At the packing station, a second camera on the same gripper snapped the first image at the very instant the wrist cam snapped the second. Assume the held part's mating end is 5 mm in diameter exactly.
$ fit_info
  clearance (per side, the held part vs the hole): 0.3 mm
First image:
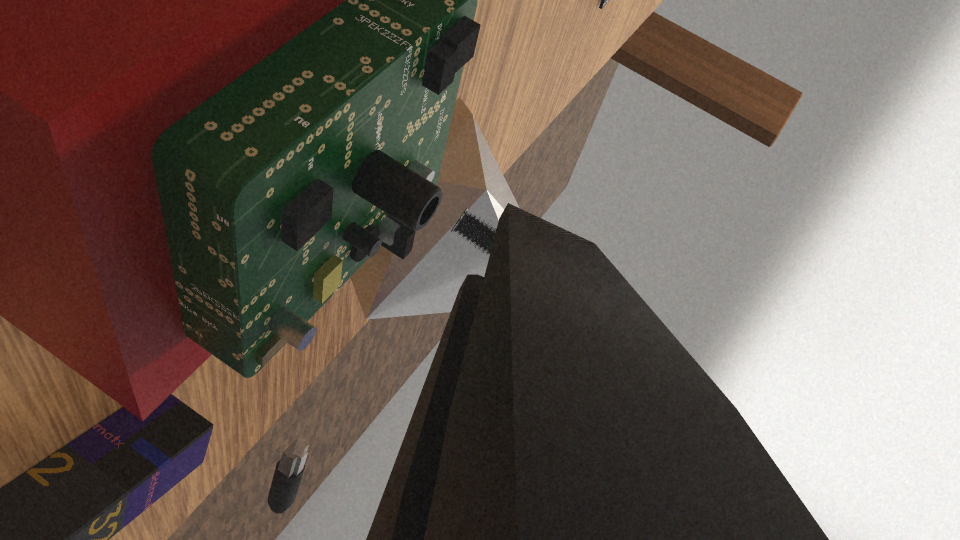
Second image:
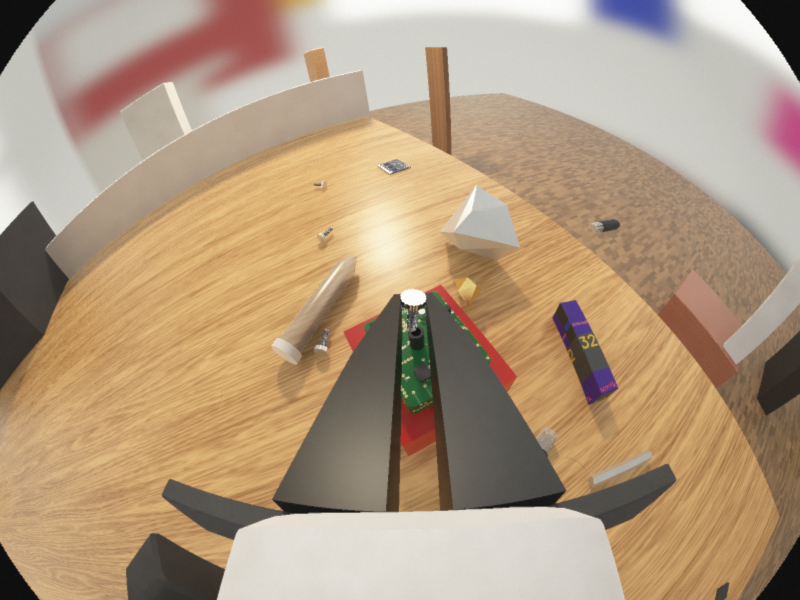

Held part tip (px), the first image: [458, 219]
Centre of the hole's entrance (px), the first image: [429, 210]
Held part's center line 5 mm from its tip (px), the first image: [483, 236]
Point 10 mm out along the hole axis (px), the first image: [479, 242]
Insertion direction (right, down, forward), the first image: [-0.83, -0.53, 0.18]
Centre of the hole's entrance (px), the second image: [415, 331]
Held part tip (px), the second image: [411, 328]
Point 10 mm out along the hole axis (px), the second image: [414, 321]
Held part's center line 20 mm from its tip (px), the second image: [413, 297]
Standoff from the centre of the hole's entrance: 5.6 mm
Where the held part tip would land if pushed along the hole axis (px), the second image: [412, 334]
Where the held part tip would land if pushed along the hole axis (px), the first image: [430, 202]

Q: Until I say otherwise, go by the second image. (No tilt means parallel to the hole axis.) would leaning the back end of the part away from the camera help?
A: no

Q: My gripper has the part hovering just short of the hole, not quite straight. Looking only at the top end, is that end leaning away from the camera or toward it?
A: Away from the camera.

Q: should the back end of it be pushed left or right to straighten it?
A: left

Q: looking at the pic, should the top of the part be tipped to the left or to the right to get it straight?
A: left

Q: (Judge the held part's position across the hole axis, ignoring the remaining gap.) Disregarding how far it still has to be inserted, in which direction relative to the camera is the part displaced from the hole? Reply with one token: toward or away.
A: toward

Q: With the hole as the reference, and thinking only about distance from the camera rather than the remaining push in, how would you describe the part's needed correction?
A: Further from the camera

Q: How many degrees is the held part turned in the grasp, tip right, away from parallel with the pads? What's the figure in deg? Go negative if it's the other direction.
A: -5.0

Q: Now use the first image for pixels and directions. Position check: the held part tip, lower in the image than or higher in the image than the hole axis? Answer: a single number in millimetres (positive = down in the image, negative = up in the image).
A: -1.3

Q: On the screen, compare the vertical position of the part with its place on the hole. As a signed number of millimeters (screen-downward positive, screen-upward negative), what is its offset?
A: -1.3 mm

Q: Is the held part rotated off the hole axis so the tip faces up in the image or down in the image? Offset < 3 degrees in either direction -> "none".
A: none
